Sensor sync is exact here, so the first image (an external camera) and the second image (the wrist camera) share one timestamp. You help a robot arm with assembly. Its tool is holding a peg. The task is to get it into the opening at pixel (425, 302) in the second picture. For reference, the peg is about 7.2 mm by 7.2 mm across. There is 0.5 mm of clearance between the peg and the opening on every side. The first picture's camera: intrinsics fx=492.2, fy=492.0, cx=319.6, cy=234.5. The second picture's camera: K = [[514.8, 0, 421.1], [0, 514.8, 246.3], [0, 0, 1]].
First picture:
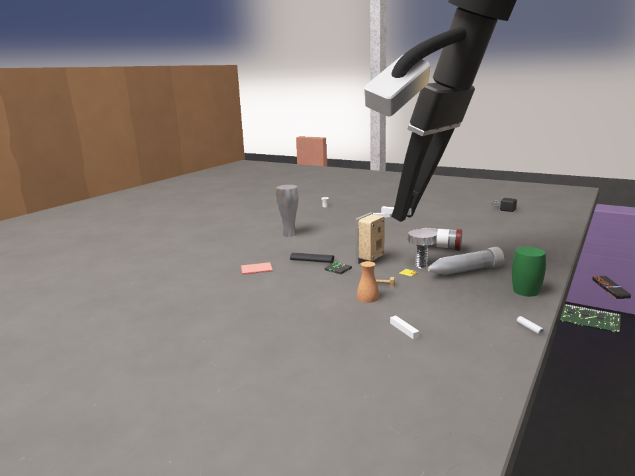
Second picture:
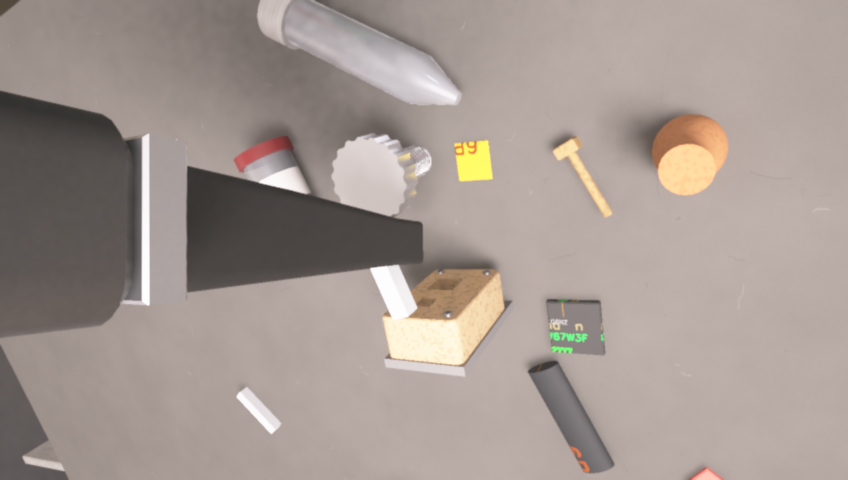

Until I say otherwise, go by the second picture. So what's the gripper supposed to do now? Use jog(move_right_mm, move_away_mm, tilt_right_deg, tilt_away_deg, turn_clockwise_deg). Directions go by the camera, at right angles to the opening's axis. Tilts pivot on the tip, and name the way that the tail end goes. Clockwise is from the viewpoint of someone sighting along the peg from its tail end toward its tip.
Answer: jog(9.1, 32.9, 13, -8, 0)

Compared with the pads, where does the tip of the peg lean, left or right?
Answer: Right
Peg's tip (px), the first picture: (382, 209)
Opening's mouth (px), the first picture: (379, 229)
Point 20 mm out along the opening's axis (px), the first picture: (391, 232)
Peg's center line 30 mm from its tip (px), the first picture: (404, 211)
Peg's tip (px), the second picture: (405, 313)
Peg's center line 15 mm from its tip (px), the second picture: (389, 278)
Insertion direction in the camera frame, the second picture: [0.17, 0.94, 0.28]
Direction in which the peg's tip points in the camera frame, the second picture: [0.39, 0.91, 0.15]
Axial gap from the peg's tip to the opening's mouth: 10.6 mm
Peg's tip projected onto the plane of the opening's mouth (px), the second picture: (410, 338)
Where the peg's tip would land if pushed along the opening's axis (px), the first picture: (375, 208)
